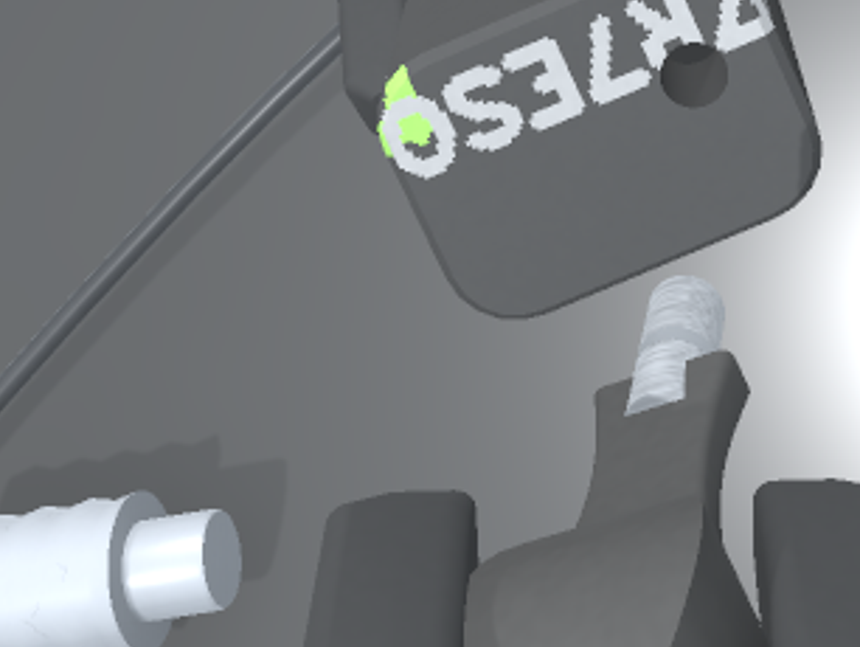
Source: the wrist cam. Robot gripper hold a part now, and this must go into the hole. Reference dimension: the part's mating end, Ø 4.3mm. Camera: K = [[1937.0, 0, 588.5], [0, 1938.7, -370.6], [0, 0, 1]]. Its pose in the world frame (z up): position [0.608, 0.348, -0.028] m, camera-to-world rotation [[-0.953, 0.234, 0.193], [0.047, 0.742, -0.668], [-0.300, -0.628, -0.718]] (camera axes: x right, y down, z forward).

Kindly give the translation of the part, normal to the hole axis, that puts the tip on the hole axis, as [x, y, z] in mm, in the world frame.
[-2.7, -2.3, 2.2]
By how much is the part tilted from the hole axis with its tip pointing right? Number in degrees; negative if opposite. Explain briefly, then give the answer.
Tip at (687, 308)
20 mm back along its center line: (644, 549)
If it were straight, that would be at (711, 525)
The difference has a component of 70.1 px left
At about 21.94 px/mm, that's 70.1 / 21.94 = 3.2 mm
Its rear end leans asin(3.2 / 20) = 9° that way, so its tip points right
Answer: +9
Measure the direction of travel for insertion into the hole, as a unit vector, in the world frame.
[0.16, -0.77, -0.62]
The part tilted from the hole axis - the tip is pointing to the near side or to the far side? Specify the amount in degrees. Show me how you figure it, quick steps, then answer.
Tip at (687, 308)
20 mm back along its center line: (644, 549)
If it were straight, that would be at (711, 525)
The difference has a component of 19.3 px to the far side
At about 20.22 px/mm, that's 19.3 / 20.22 = 1.0 mm
Its rear end leans asin(1.0 / 20) = 3° that way, so its tip points to the near side
Answer: 3° to the near side
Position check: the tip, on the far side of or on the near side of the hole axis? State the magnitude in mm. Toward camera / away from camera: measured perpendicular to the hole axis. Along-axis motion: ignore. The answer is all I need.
3.5 mm to the far side
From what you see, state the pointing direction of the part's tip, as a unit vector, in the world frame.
[0.00, -0.80, -0.60]
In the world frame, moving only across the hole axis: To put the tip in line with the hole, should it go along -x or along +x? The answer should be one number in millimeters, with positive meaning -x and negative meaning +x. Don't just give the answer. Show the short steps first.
Move right ≈ 2.3 mm, along [-0.98, -0.04, -0.20]
Move to the far side ≈ -3.5 mm, along [0.13, 0.64, -0.76]
x: 2.3 × -0.98 + -3.5 × 0.13 = -2.7 mm
Answer: +2.7
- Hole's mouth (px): (694, 75)
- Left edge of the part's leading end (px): (649, 309)
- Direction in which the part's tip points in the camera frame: [0.15, -0.21, 0.97]
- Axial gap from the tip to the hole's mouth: 25.0 mm
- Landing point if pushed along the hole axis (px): (667, 128)
